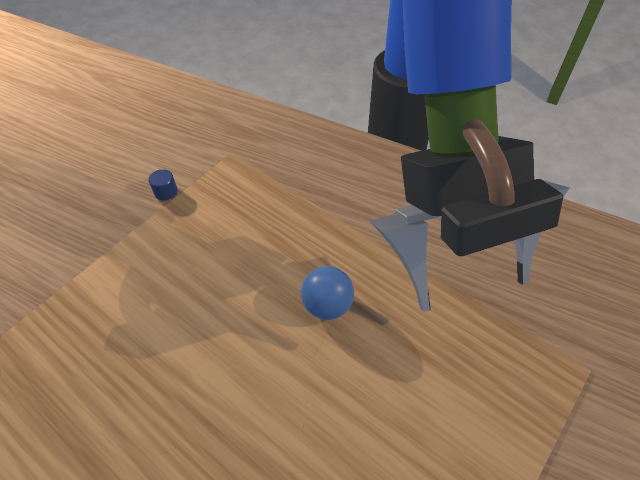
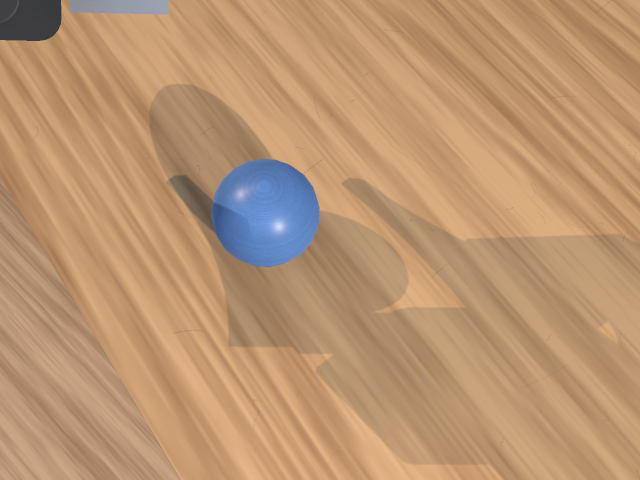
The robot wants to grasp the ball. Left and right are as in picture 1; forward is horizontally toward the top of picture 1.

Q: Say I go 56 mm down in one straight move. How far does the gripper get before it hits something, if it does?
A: All the way
